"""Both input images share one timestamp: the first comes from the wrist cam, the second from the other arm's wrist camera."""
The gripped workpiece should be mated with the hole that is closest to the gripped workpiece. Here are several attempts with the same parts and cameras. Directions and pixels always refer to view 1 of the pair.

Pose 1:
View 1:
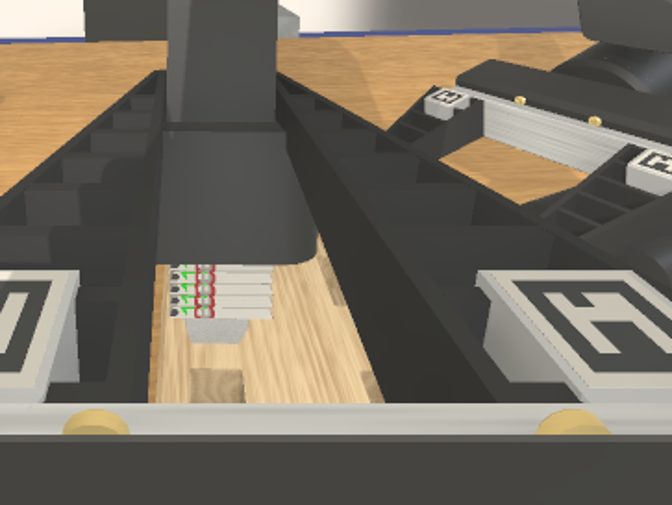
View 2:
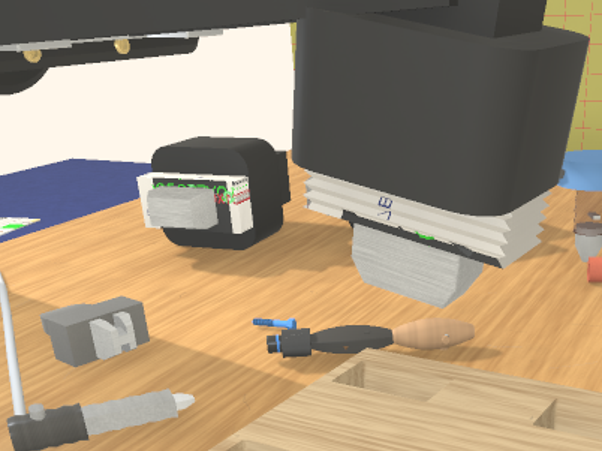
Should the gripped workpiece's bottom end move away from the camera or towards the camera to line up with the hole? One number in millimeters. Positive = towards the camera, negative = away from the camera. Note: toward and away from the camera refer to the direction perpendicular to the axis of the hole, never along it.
6.8
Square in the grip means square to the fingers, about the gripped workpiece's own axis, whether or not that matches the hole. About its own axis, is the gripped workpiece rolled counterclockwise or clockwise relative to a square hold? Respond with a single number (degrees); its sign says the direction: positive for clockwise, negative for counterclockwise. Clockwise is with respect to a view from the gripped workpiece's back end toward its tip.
0
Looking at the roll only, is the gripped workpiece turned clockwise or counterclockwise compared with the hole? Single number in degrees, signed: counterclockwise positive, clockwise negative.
1
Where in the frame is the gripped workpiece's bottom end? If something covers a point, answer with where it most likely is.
(213, 318)

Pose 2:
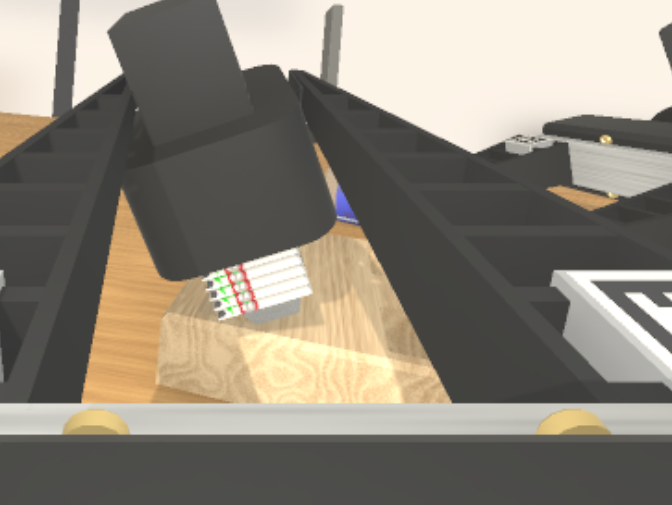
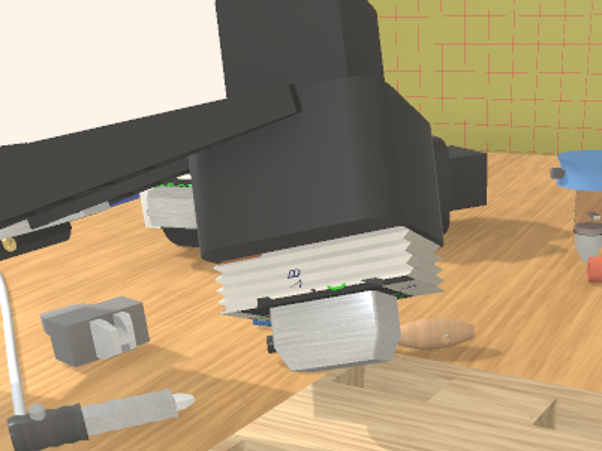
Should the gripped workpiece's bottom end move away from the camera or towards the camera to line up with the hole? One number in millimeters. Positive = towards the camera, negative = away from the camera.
-10.1
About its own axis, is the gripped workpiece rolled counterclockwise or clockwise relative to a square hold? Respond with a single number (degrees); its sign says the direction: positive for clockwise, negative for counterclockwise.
3
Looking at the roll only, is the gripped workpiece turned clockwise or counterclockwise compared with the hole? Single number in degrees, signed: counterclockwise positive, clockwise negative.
11
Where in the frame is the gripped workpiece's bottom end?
(272, 292)

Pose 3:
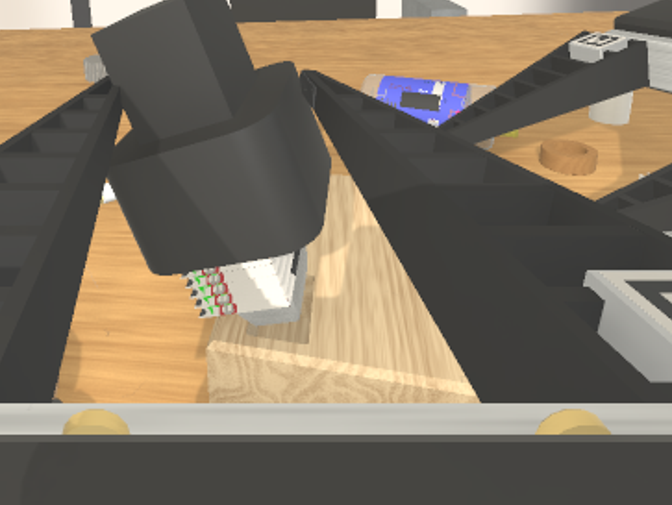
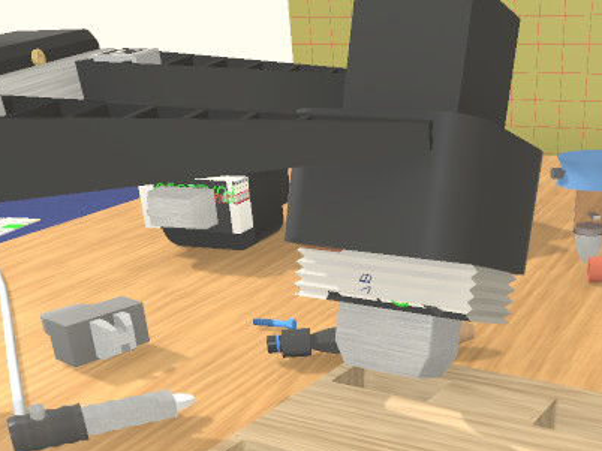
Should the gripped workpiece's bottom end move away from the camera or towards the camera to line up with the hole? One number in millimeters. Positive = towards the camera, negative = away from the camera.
0.1
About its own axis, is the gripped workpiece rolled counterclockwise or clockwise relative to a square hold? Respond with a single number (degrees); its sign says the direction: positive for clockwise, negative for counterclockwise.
20
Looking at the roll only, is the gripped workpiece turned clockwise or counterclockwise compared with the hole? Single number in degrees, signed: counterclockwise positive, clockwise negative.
-2
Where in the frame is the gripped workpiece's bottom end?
(282, 295)

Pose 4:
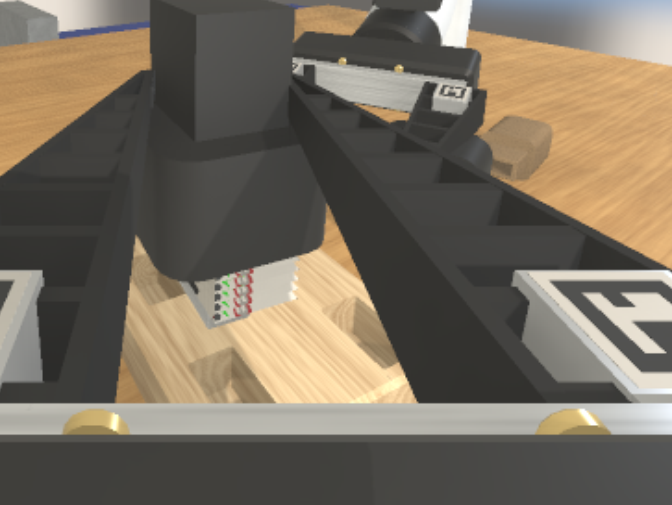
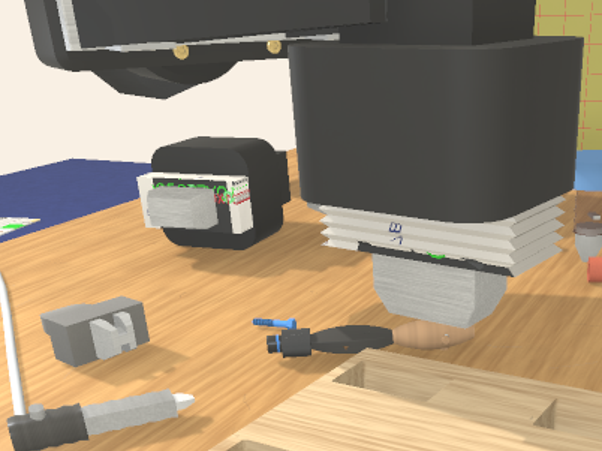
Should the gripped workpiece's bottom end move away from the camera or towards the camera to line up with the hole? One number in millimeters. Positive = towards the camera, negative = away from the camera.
13.7
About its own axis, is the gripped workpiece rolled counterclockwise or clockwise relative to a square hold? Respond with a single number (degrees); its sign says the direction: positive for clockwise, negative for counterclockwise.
-22
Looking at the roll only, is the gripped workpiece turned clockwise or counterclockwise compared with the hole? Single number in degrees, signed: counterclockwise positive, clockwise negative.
-5
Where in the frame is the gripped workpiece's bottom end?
(211, 298)

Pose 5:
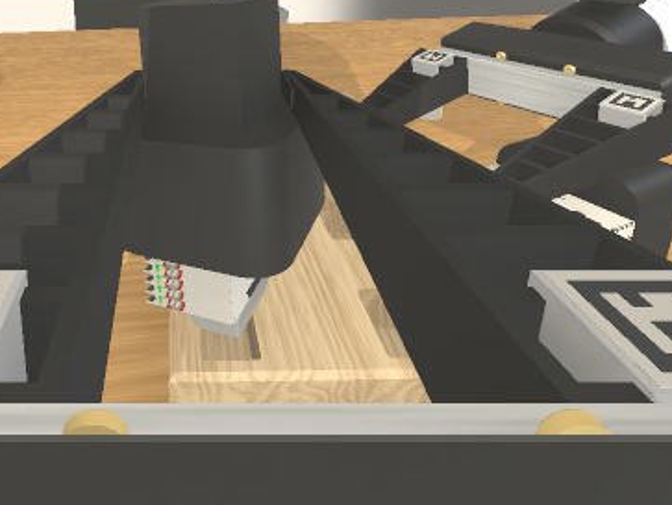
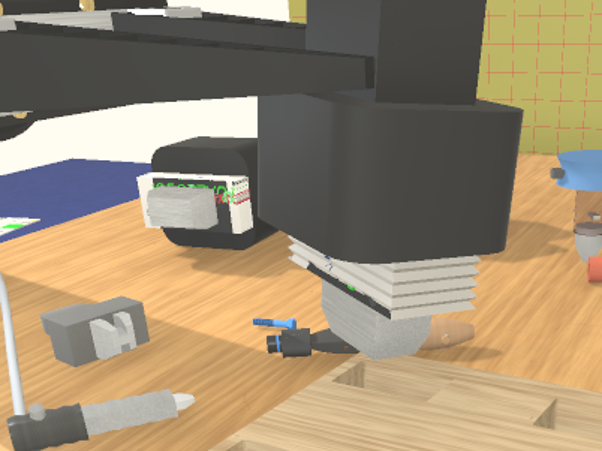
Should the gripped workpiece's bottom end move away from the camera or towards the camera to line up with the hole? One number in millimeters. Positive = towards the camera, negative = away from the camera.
-5.8
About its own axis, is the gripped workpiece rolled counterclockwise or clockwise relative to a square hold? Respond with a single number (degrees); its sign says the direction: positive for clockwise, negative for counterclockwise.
28
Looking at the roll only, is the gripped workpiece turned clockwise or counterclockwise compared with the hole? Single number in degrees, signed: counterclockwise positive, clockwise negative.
-28
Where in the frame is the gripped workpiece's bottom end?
(232, 307)
